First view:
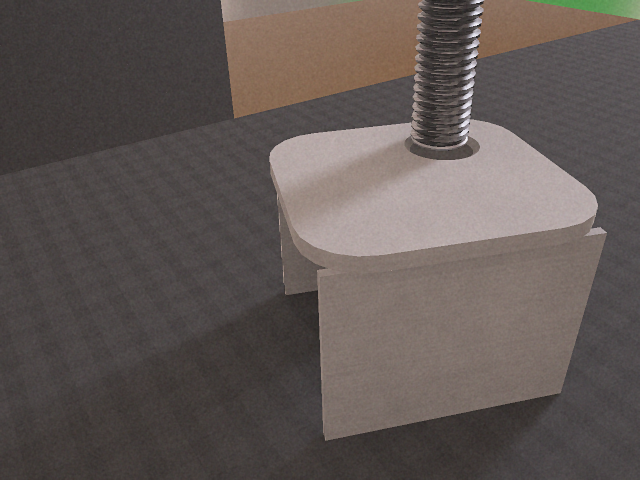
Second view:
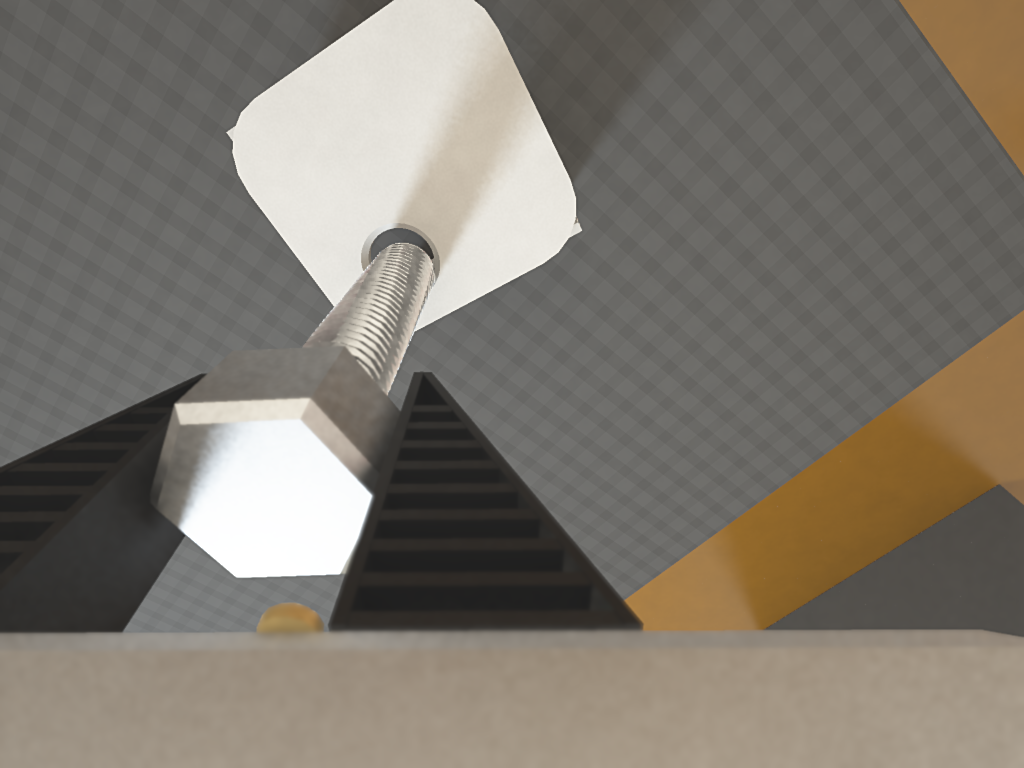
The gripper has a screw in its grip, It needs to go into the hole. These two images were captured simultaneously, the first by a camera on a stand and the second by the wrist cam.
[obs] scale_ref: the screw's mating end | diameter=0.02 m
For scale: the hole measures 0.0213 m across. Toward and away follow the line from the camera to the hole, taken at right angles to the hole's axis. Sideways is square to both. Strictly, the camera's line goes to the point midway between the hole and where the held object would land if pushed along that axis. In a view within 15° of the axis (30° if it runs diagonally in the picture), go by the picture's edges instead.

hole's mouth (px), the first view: (441, 144)
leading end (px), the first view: (438, 139)
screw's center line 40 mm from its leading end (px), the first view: (449, 18)
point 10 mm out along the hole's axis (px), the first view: (444, 116)
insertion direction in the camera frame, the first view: [0.03, 0.84, 0.54]
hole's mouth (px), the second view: (400, 262)
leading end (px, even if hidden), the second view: (405, 271)
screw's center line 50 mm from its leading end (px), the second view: (370, 330)
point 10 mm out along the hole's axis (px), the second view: (394, 272)
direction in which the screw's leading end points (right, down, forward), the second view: [0.00, -0.46, 0.89]
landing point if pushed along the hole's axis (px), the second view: (405, 271)
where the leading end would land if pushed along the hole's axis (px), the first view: (438, 141)
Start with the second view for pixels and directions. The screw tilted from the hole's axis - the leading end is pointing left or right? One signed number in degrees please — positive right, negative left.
1
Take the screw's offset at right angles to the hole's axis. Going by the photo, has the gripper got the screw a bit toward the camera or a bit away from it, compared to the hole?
A bit away from the camera, 2 mm.
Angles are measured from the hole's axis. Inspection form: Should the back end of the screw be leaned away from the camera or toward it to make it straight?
The back end should be leaned 2° away from the camera.
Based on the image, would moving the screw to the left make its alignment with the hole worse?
No
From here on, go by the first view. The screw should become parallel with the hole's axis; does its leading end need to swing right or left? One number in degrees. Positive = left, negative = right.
0
